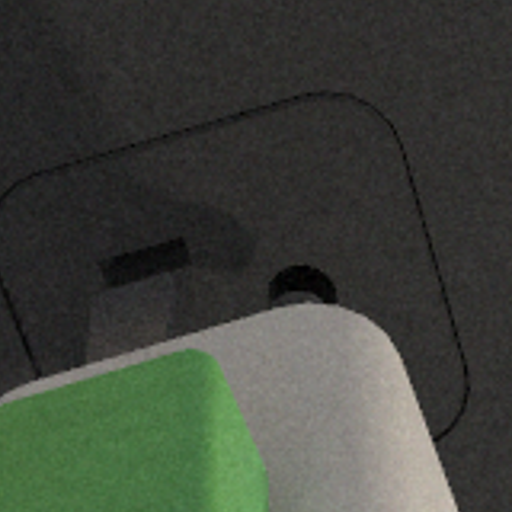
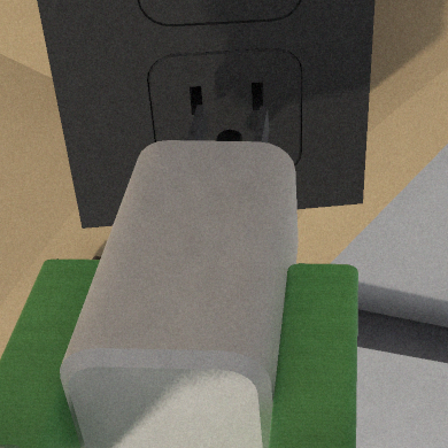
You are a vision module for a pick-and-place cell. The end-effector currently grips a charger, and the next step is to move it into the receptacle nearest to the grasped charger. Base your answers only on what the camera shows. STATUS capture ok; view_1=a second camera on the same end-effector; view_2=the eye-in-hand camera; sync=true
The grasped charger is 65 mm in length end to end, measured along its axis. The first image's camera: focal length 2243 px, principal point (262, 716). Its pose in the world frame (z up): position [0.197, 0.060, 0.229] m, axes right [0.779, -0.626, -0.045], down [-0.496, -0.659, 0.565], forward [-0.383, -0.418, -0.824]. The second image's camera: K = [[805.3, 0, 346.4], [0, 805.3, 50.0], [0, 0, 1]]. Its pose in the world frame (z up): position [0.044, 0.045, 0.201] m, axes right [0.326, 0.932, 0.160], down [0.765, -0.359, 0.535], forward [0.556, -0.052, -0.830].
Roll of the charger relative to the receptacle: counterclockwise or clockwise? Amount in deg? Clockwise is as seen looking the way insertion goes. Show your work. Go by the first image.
Across its tip, its midline runs from (127, 364) to (326, 305)
Matched to the receptacle, that would run from (126, 362) to (327, 307)
So it's rolled about 2° counterclockwise
Final answer: 2° counterclockwise
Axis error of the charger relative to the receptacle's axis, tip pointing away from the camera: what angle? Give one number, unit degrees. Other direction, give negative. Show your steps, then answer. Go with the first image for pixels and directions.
Tip at (226, 335)
10 mm back along its center line: (225, 413)
If it were straight, that would be at (218, 392)
The difference has a component of 20.1 px away from the camera
At about 12.17 px/mm, that's 20.1 / 12.17 = 1.7 mm
Its back end leans asin(1.7 / 10) = 10° that way, so its tip points towards the camera
Final answer: -10
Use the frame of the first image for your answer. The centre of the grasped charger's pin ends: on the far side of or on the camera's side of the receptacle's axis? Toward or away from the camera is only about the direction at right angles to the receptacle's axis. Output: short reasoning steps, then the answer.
The first image: tip at (226, 335), receptacle at (231, 317)
The second image: tip at (235, 136), receptacle at (228, 118)
Let g be the gap along the axis, d the offset away from the first image's camera, and s the offset to the right in the first image
s ≈ -0.2 mm
In the first image it looks 1.4 mm out along the axis: 0.42 g + 0.91 d = 1.4
In the second image it looks 3.9 mm out along the axis: 0.6 g - 0.34 d + 0.72 s = 3.9
Solving: g = 6.0 mm, d = -1.2 mm
Final answer: camera's side
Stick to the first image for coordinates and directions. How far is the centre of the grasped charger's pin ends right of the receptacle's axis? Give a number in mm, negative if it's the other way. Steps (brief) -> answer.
Tip at (226, 335), receptacle at (231, 317)
Gap along the axis ≈ 6.1 mm
Pushed straight in, it lands at (230, 302)
Its miss has a component of 2.9 px left
Scale that way ≈ 12.52 px/mm
Offset = 2.9 / 12.52 = 0.2 mm
Final answer: -0.2
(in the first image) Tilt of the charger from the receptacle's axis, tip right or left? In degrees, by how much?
4° left
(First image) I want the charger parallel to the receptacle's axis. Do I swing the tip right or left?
right
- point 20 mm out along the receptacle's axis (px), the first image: (215, 432)
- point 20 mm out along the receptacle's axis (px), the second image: (232, 181)
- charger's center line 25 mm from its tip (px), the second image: (216, 223)
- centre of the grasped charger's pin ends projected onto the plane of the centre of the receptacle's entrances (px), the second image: (234, 119)
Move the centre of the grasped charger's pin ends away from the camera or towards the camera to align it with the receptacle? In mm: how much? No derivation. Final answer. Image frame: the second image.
0.3 mm towards
